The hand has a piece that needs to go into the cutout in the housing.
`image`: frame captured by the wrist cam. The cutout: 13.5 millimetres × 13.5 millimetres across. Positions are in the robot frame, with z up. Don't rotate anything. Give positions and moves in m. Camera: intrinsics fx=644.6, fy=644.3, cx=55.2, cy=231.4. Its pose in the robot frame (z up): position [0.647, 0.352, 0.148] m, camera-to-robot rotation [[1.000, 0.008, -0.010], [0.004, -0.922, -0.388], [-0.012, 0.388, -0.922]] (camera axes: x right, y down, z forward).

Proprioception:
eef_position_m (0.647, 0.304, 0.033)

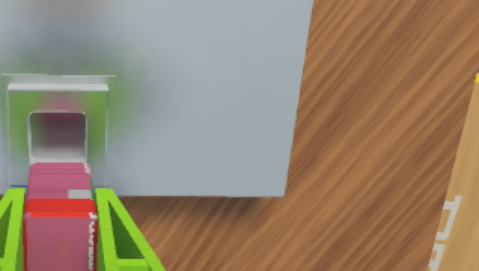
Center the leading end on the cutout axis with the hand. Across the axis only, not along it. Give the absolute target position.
(0.646, 0.311, 0.033)
